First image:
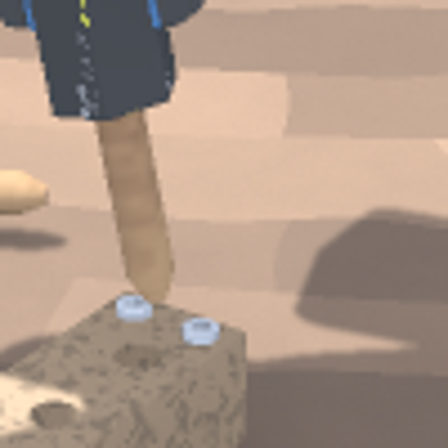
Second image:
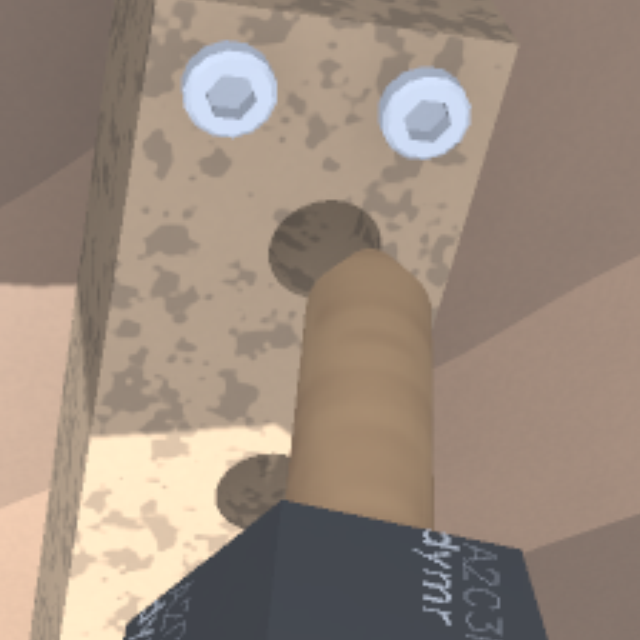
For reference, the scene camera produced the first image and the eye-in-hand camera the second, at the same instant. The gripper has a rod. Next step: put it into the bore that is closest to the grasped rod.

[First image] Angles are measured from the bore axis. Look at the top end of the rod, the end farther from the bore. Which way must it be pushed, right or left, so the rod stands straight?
Right
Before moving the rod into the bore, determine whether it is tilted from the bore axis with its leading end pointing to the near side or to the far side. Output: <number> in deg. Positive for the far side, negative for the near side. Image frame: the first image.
-6
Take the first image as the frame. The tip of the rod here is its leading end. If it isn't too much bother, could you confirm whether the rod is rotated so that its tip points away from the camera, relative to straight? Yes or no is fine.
No
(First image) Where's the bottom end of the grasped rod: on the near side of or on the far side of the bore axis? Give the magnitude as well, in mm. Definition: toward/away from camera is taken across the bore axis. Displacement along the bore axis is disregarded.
far side, 3.0 mm
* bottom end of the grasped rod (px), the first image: (156, 298)
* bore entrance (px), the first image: (138, 356)
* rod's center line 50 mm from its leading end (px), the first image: (98, 9)
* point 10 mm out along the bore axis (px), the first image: (138, 303)
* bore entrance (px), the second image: (325, 250)
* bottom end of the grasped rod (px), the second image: (370, 272)
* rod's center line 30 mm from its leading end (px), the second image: (355, 587)
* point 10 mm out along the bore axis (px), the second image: (351, 330)
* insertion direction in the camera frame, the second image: [-0.18, -0.63, 0.75]
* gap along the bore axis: 9.2 mm
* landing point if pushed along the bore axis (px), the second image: (345, 202)
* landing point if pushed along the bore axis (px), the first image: (155, 347)
